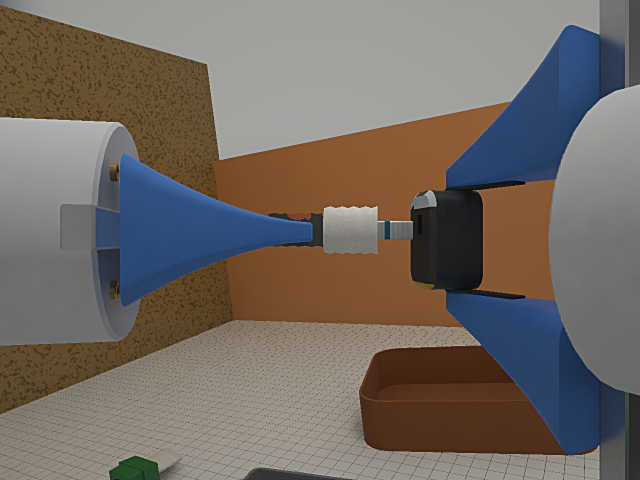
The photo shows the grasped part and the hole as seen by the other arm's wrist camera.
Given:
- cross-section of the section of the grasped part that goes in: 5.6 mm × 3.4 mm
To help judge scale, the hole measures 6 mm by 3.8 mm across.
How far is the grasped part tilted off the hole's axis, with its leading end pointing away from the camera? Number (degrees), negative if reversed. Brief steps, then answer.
If it were straight, the grasped part would be seen about 69° from end-on
It's seen about 85° from end-on
Its rear end leans 85 - 69 = 16° further from the camera, so its leading end points nearer to the camera
Answer: -16
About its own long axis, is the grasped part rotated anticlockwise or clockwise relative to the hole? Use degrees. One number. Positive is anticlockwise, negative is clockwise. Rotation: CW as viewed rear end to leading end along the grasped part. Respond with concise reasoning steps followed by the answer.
Across its leading end, its midline runs from [412, 239] to [412, 221]
Matched to the hole, that would run from [412, 239] to [412, 221]
So it's rolled about 0°
Answer: 0
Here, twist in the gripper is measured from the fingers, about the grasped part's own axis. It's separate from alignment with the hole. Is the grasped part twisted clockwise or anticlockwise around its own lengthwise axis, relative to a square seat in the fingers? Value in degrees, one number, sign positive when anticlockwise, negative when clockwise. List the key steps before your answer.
Across its leading end, its midline runs from [412, 239] to [412, 221]
Square in the fingers, that would run from [412, 239] to [412, 221]
So it's rolled about 0°
Answer: 0
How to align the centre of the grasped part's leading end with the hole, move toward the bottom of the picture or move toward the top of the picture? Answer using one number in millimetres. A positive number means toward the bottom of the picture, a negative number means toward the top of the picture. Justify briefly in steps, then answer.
Leading end at [412, 230], hole at [419, 224]
Gap along the axis ≈ 2.3 mm
Pushed straight in, it lands at [419, 230]
Its miss has a component of 5.8 px toward the bottom of the picture
Scale that way ≈ 3.29 px/mm
Offset = 5.8 / 3.29 = 1.8 mm
Answer: -1.8
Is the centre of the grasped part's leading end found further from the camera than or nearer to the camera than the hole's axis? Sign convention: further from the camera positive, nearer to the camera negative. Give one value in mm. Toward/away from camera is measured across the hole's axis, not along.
+0.1
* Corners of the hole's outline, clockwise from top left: [417, 215], [422, 214], [422, 234], [417, 234]
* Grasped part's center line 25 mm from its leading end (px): [330, 230]
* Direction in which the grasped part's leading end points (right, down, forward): [0.99, 0.01, -0.11]
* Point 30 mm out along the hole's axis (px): [322, 224]
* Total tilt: 16°
